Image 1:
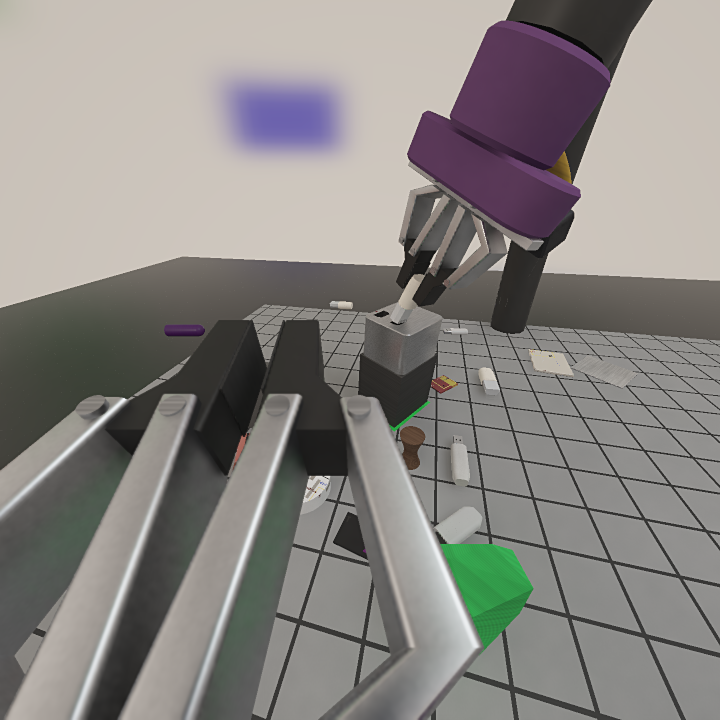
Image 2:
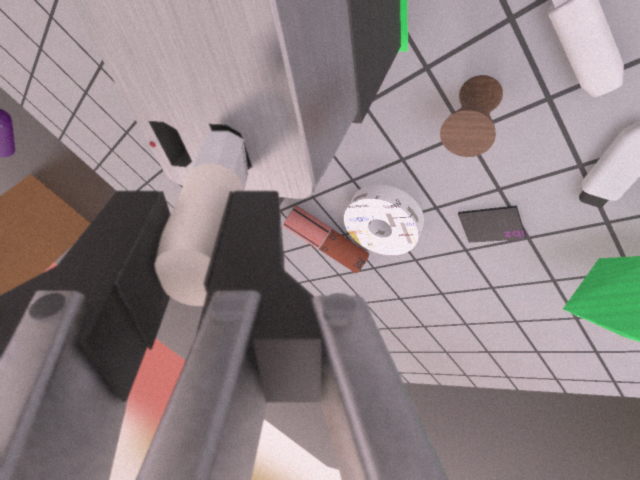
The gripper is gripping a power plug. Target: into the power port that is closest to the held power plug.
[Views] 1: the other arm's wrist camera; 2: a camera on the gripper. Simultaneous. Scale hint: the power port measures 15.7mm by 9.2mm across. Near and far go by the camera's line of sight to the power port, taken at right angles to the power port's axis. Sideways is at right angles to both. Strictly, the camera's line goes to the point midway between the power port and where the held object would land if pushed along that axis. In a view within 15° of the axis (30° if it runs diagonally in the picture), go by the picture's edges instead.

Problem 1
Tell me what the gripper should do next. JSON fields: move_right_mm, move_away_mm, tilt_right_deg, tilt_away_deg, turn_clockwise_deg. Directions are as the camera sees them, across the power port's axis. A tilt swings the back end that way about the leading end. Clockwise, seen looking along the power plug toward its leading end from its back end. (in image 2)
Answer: {"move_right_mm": -0.6, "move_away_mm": -0.6, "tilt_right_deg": -11, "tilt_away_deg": 18, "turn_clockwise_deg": -9}
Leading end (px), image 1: (398,319)
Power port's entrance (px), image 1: (399,321)
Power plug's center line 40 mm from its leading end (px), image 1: (419,283)
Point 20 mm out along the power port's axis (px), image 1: (401,301)
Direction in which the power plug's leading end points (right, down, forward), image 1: [-0.33, 0.66, 0.68]
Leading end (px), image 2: (229,156)
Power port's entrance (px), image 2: (232,149)
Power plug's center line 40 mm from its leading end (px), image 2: (196,262)
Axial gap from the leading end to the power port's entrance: 2.1 mm
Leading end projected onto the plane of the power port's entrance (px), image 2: (233,152)
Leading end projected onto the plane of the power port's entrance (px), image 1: (398,321)
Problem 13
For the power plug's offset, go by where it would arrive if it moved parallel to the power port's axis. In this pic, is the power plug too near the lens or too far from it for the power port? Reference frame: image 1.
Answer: Too near
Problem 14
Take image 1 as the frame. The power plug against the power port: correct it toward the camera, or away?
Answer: away
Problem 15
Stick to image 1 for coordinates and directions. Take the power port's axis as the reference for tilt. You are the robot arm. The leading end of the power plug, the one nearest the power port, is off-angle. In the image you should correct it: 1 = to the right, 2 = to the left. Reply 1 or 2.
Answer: 1
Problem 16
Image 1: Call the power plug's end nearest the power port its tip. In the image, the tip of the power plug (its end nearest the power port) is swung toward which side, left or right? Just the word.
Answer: left
